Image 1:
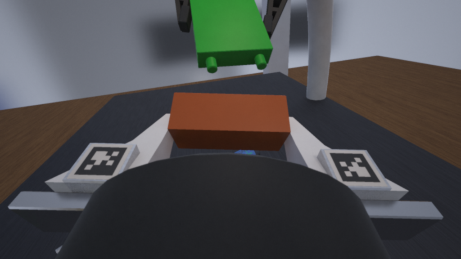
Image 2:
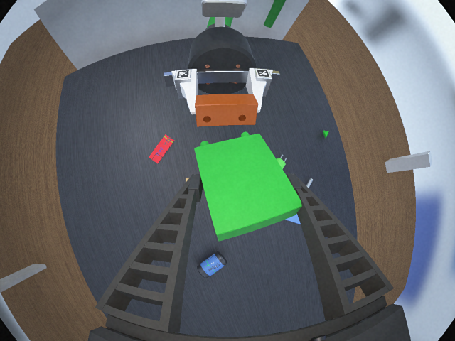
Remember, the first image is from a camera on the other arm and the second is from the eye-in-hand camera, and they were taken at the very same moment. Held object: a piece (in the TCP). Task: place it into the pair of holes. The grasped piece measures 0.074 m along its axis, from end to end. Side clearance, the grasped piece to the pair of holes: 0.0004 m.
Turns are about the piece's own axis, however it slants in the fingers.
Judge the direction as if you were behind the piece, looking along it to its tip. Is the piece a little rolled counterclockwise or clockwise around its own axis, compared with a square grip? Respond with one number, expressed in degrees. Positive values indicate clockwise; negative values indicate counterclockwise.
-2
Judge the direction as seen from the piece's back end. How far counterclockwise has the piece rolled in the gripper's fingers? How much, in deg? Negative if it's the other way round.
2
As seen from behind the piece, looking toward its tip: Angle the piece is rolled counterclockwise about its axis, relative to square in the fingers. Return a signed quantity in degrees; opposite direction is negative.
2
